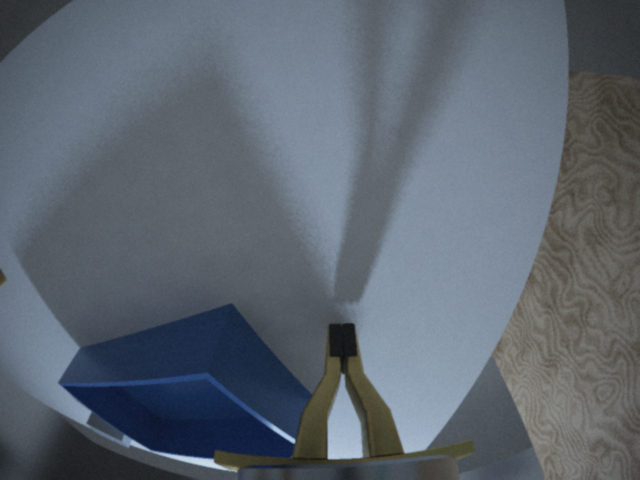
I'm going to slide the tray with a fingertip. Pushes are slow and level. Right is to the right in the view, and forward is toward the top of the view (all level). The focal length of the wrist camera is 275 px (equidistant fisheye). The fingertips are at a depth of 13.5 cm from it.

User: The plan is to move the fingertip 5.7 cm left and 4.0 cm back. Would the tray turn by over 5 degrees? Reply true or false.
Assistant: false

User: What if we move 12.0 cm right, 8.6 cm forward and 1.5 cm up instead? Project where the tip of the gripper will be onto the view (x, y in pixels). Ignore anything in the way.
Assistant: (598, 198)

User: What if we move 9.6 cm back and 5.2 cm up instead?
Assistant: (335, 476)

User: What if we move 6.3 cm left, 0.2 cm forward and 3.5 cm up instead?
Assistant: (203, 382)

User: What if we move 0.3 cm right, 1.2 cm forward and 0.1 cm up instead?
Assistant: (347, 319)
